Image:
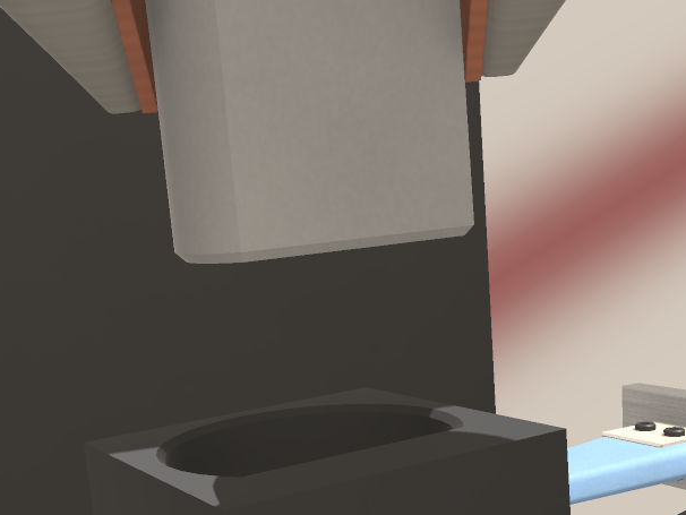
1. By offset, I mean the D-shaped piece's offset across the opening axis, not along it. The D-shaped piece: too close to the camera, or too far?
Too close

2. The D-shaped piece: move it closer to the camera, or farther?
Farther

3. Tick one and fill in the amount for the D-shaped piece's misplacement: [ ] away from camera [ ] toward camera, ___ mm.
Toward camera, 4.9 mm

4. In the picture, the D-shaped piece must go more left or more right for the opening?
More left

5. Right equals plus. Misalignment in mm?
4.2 mm

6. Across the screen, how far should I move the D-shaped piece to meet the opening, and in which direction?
4.2 mm to the left
